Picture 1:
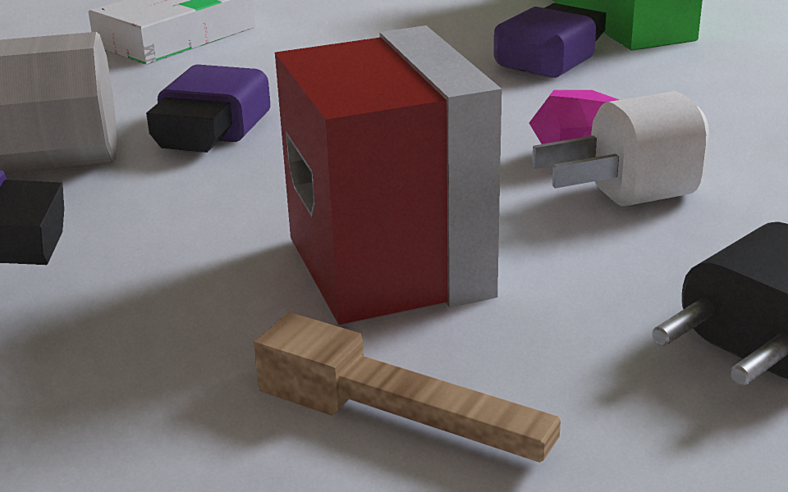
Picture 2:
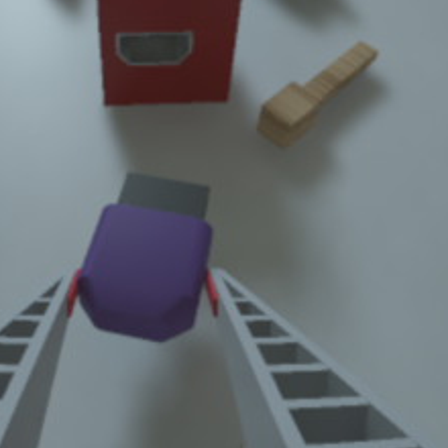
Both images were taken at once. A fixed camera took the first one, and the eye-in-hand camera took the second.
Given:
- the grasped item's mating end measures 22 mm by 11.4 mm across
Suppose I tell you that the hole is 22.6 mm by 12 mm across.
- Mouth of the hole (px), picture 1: (300, 176)
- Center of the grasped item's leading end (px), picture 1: (53, 226)
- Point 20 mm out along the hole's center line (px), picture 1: (217, 190)
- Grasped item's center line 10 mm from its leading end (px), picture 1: (8, 224)
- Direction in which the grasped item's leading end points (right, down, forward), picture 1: [1.00, 0.05, 0.08]
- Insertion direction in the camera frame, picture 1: [0.95, -0.18, 0.27]
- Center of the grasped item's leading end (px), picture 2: (167, 193)
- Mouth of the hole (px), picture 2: (154, 49)
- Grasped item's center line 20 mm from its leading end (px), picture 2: (151, 250)
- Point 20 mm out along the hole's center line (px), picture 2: (158, 91)
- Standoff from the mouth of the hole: 57.5 mm
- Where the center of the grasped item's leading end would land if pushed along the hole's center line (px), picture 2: (153, 53)
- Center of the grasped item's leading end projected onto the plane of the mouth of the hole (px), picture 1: (301, 183)
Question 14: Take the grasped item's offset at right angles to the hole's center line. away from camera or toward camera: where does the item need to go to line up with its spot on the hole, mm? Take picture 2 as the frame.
toward camera, 1.9 mm
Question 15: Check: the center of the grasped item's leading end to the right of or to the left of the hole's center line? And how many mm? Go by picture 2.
0.3 mm left
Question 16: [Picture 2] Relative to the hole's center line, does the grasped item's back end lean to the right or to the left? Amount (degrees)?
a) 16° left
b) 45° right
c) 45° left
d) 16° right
a
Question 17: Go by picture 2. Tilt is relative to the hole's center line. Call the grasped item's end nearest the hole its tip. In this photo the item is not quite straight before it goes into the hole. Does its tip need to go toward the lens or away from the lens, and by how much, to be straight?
Toward the lens, 8°
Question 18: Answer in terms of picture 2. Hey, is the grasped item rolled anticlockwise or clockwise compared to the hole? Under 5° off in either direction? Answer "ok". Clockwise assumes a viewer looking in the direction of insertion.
ok
